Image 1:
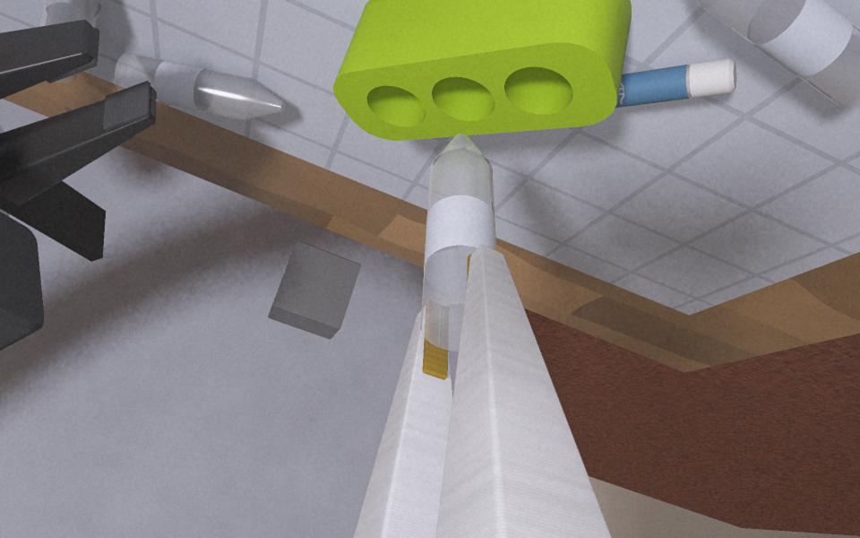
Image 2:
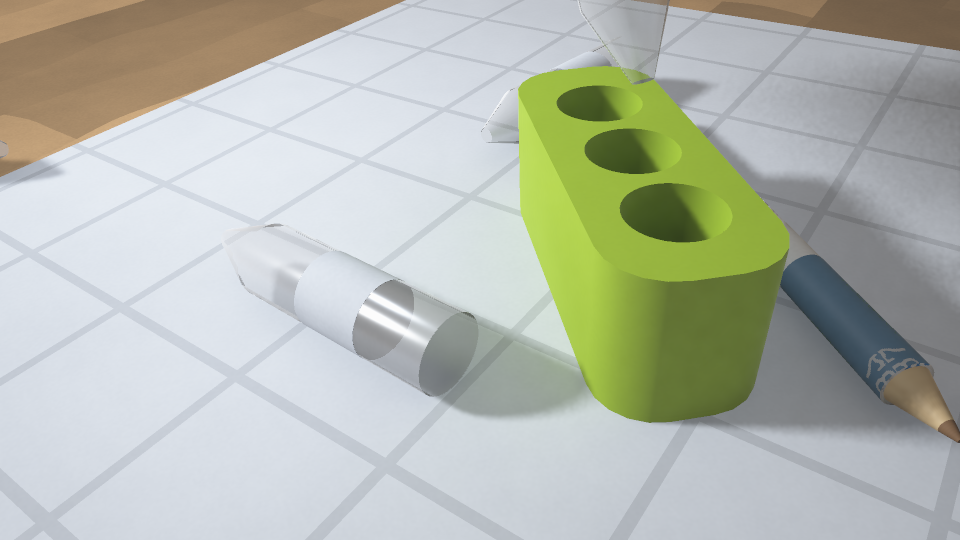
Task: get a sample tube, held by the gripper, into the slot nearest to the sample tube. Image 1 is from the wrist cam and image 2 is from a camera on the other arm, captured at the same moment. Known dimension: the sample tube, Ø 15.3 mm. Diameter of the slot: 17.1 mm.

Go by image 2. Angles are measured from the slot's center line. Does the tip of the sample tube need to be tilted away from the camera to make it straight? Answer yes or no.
yes

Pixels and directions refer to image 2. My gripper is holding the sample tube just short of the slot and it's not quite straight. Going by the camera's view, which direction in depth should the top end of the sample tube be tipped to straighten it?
Toward the camera

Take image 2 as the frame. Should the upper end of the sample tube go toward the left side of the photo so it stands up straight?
No

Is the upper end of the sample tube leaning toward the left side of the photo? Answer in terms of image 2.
Yes

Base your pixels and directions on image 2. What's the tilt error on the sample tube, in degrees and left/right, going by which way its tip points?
16.9° right

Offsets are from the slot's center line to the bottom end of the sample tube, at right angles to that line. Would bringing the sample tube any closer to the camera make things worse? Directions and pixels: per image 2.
No

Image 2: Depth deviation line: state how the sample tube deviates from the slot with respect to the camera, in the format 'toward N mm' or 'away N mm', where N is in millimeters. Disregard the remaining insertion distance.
away 2.3 mm

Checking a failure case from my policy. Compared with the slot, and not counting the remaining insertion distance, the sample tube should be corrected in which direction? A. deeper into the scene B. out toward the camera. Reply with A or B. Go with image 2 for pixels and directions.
B

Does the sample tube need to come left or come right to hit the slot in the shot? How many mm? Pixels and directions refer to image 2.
Left, 0.8 mm

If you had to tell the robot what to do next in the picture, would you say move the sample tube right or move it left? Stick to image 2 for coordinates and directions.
I'd say move it left.
